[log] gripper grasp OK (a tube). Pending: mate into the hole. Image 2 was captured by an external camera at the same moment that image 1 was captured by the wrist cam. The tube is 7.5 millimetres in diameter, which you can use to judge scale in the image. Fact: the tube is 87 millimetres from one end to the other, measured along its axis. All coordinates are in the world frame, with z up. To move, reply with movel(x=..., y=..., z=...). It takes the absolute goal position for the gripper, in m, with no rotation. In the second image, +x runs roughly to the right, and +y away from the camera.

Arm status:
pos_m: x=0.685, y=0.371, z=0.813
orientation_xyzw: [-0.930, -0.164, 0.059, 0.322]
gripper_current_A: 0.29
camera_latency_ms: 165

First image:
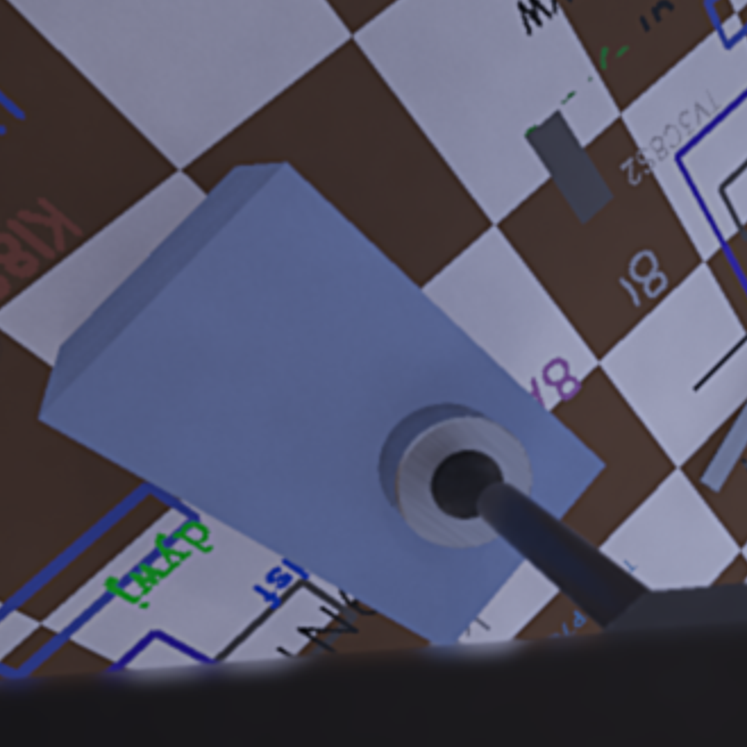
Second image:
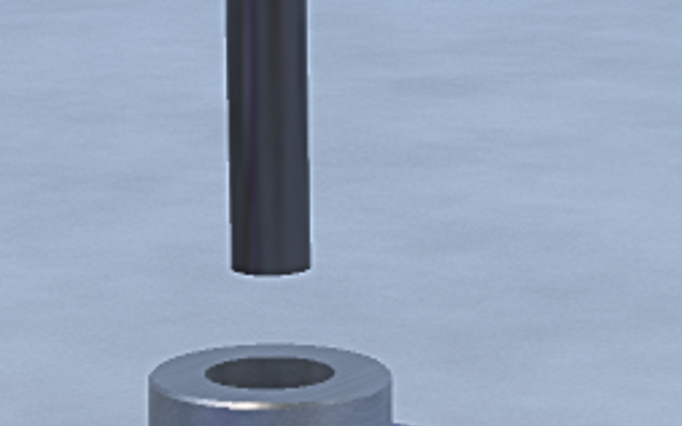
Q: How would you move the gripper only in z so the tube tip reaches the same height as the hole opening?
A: movel(x=0.685, y=0.371, z=0.803)
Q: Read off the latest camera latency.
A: 165 ms
